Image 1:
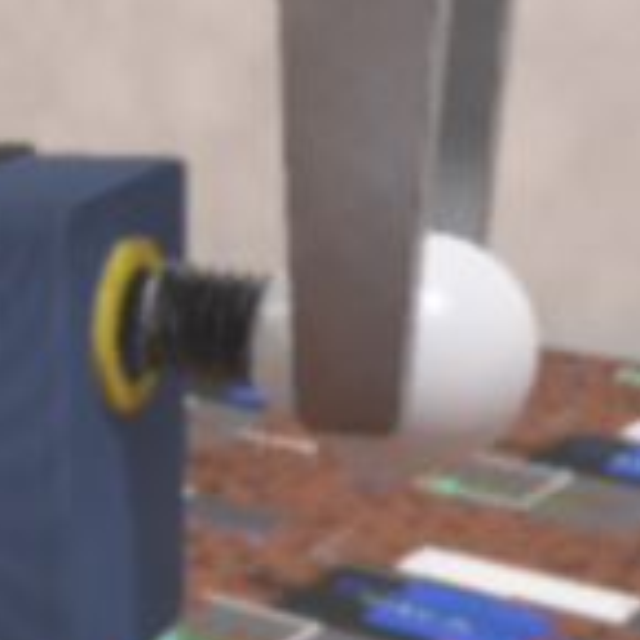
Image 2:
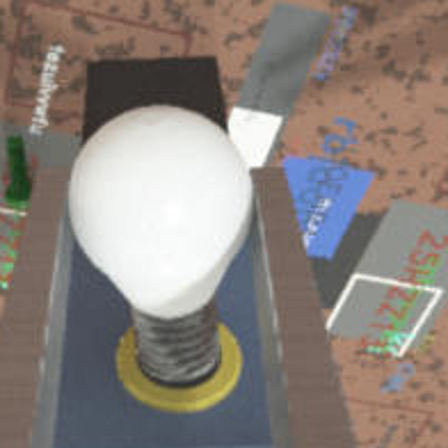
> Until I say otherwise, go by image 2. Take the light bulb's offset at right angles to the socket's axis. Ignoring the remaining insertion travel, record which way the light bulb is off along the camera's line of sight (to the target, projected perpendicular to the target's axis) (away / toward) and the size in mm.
Toward, 1.3 mm
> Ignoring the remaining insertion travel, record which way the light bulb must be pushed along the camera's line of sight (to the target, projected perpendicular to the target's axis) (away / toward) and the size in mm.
Away, 1.3 mm
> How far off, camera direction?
1.3 mm too close to the camera.
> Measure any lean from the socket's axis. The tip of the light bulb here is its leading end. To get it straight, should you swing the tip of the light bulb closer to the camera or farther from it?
farther
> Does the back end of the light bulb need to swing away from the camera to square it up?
No
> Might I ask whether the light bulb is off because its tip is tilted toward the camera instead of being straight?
Yes
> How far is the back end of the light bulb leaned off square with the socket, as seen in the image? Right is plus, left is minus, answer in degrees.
-4°
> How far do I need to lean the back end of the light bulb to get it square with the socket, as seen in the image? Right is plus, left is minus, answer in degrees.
4°
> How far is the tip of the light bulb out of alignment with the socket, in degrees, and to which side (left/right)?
4 degrees, right
